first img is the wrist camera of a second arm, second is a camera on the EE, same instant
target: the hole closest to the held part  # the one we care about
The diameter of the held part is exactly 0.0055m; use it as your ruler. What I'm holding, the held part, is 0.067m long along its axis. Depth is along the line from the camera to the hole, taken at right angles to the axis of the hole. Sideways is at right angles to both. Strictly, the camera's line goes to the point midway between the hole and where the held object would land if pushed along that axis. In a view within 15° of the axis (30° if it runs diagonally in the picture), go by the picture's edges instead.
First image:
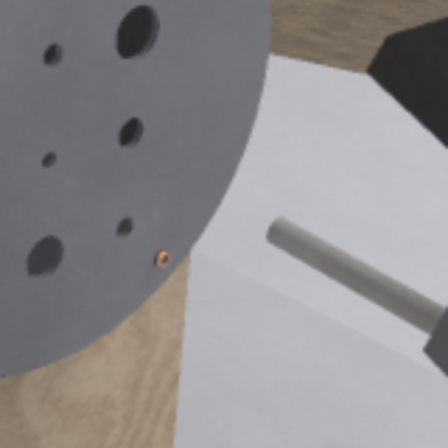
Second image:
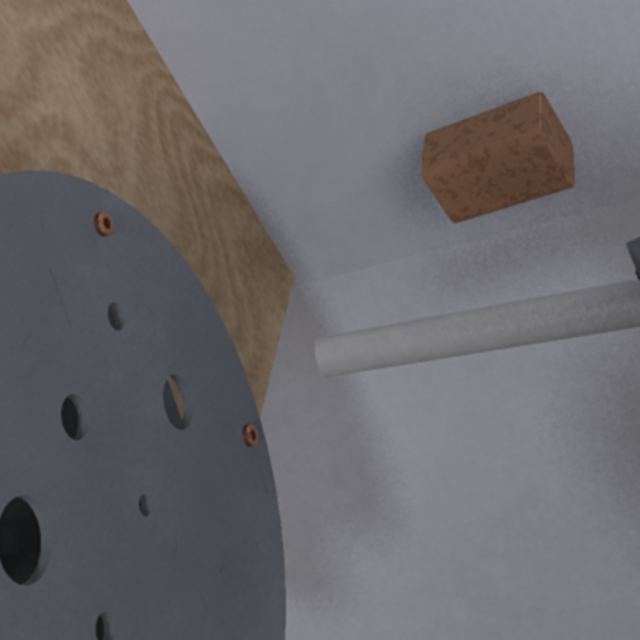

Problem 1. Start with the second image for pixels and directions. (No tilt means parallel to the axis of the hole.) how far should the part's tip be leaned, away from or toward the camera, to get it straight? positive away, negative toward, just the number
+2°
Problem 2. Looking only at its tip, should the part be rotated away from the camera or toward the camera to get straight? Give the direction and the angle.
Away from the camera, 2°
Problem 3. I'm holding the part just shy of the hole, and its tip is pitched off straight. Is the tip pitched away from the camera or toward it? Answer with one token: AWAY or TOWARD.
TOWARD
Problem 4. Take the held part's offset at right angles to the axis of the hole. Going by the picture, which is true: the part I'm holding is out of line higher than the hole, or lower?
higher
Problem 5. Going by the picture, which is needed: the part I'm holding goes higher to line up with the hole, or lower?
lower
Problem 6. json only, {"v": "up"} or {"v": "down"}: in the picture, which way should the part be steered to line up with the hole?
{"v": "down"}
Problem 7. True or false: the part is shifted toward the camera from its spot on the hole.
False
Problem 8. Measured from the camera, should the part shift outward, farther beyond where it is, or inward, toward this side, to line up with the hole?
Inward
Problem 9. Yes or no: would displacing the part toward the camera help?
Yes
